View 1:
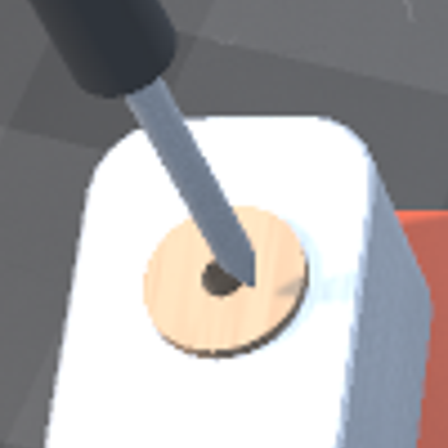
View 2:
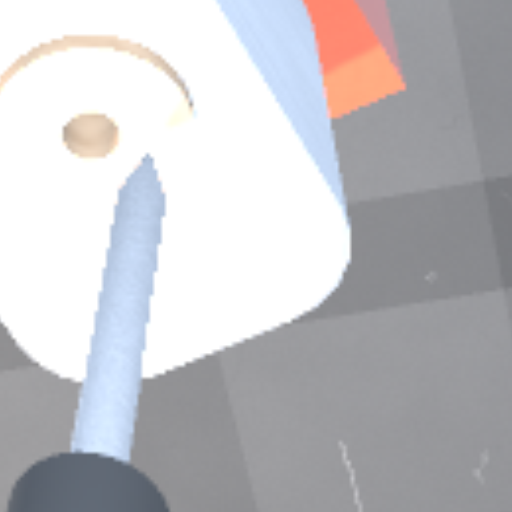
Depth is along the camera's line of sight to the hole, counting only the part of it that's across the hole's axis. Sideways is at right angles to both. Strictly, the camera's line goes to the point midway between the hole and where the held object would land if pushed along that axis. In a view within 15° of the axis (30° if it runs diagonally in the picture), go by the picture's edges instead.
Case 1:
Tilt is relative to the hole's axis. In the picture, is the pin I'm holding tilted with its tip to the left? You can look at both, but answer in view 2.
No

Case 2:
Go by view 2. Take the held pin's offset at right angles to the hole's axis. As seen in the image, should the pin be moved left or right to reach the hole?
Left

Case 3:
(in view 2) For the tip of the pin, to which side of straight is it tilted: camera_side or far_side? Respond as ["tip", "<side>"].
["tip", "far_side"]

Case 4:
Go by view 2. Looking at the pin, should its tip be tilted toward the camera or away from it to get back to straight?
toward
